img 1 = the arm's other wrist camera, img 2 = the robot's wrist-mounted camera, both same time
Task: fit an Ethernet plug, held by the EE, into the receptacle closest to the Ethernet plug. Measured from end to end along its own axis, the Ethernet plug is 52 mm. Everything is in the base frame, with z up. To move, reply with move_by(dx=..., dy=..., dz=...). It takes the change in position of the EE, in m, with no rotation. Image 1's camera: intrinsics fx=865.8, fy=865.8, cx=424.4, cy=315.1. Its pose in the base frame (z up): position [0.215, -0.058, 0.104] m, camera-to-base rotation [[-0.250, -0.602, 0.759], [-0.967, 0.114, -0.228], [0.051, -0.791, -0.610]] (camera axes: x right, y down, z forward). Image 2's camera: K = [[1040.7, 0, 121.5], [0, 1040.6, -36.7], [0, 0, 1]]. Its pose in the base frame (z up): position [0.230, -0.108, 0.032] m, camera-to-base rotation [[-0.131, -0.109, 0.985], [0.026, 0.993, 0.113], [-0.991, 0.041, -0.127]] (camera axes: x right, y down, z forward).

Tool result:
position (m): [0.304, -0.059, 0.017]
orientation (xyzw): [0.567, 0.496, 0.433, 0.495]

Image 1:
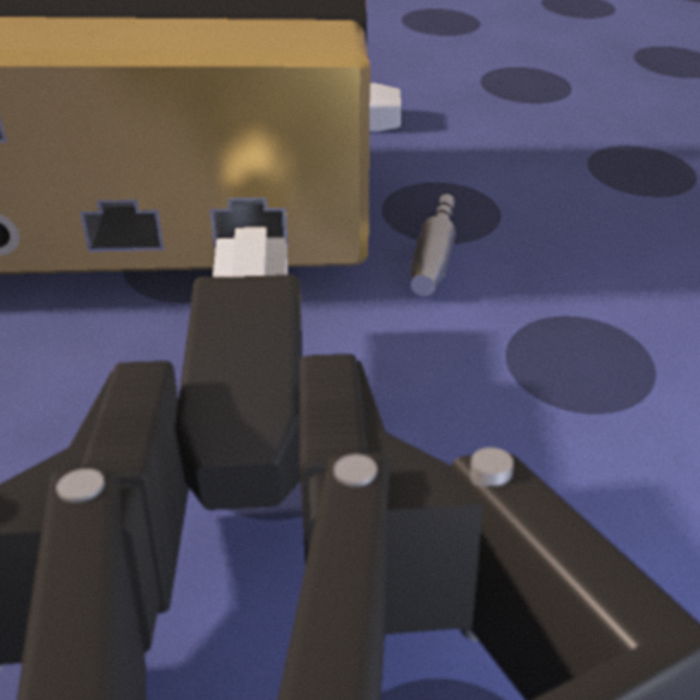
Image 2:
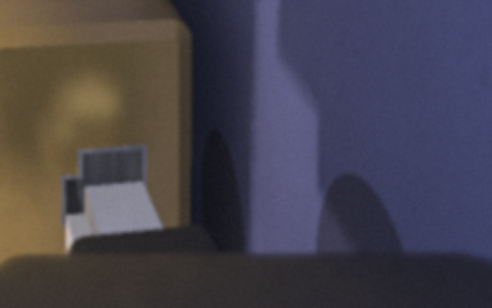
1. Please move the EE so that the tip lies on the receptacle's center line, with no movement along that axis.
move_by(dx=0.000, dy=0.001, dz=-0.001)
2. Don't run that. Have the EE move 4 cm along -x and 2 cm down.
move_by(dx=-0.040, dy=0.000, dz=-0.020)
